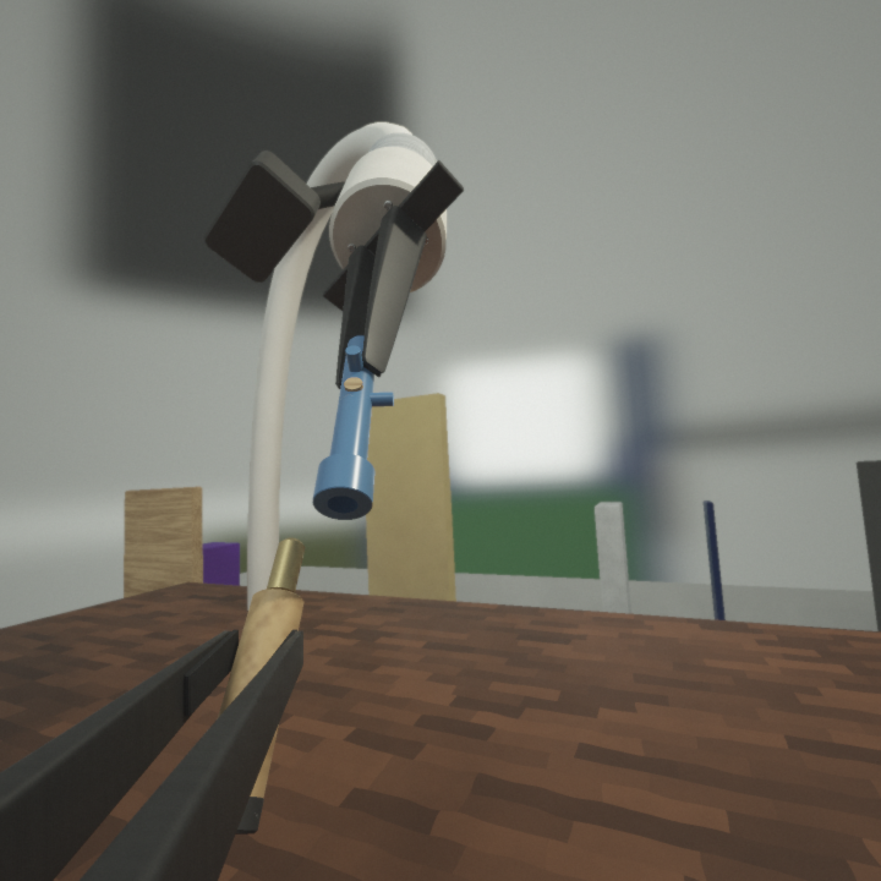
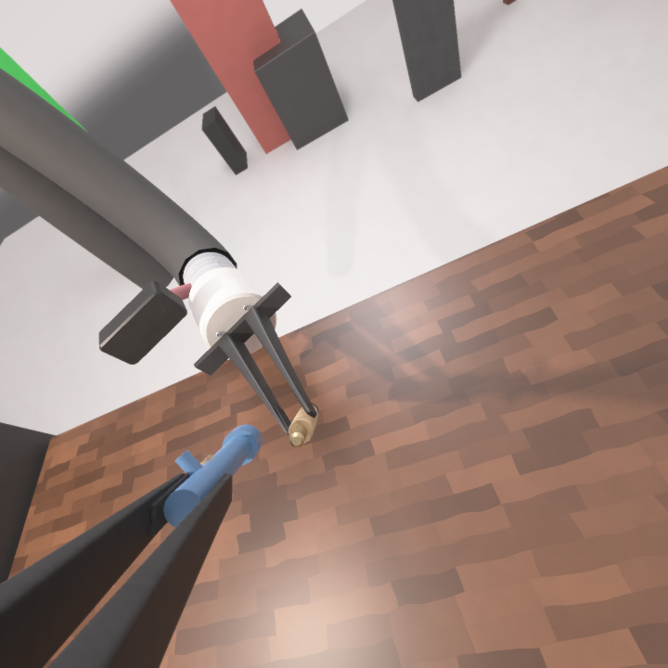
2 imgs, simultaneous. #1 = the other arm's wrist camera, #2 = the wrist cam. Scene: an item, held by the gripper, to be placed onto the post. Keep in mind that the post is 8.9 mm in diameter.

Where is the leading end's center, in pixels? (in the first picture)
(342, 504)

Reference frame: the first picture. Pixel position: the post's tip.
(292, 541)

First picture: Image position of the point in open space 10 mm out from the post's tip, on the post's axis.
(299, 516)

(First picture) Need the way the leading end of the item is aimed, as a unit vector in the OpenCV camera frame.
[0.04, 0.74, -0.67]

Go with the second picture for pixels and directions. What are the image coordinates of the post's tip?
(296, 441)

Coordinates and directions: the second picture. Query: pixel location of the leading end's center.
(246, 440)

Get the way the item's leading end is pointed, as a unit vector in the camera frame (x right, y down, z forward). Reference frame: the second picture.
[-0.01, 0.04, 1.00]

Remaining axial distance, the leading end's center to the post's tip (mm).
1.6 mm

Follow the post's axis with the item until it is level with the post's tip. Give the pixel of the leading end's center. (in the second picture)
(246, 440)

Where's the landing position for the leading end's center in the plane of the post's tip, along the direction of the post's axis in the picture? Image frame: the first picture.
(341, 509)

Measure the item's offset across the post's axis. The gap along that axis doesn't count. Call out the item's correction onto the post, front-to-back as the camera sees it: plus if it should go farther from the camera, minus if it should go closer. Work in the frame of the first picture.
+25.3 mm

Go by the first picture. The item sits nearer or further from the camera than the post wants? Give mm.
Nearer, 25.3 mm.

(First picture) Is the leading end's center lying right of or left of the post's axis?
Right

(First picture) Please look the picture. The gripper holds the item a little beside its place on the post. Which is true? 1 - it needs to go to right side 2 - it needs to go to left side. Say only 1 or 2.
2

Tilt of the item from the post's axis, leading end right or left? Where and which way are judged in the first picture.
Right

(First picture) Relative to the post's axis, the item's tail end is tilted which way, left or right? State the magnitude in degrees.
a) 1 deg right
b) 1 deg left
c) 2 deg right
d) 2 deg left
d

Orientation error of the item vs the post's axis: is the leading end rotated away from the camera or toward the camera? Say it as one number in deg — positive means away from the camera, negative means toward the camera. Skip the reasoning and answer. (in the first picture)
-1

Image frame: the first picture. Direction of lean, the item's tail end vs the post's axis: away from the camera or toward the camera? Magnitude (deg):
Away, 1 deg

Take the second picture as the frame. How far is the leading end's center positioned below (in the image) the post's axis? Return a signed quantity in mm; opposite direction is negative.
-0.4
